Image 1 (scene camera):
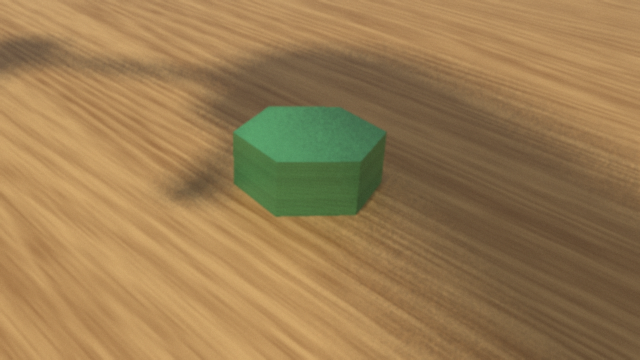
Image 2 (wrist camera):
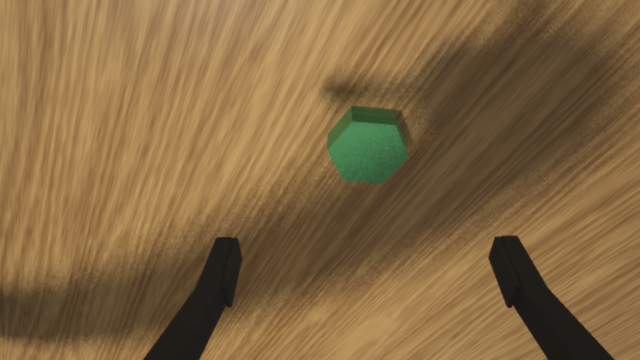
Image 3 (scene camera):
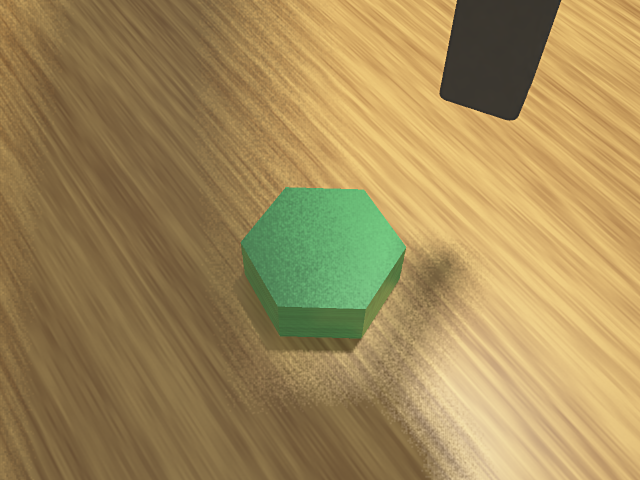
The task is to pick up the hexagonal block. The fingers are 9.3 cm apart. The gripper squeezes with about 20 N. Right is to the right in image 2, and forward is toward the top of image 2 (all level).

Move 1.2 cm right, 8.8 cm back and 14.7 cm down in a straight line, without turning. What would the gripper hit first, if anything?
The table
